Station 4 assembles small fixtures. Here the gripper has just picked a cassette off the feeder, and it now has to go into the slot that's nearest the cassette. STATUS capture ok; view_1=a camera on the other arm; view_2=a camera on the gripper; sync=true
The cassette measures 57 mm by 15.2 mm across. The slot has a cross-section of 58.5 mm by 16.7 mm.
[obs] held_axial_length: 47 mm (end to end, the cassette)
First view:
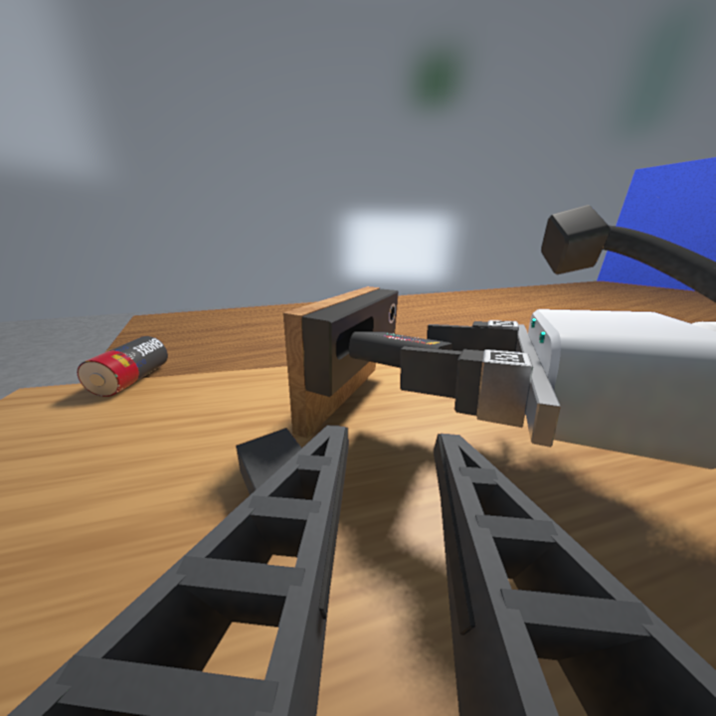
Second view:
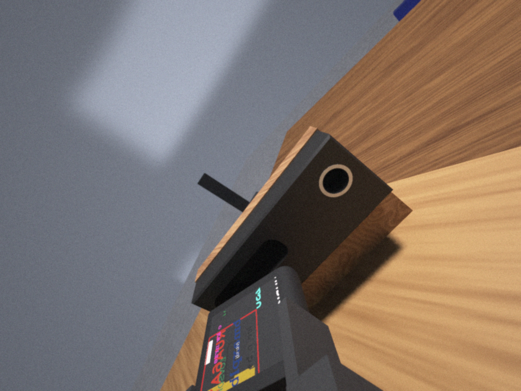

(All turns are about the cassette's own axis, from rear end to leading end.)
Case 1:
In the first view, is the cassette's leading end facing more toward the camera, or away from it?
Away
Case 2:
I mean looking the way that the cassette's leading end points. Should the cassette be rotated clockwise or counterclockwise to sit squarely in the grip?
Counterclockwise
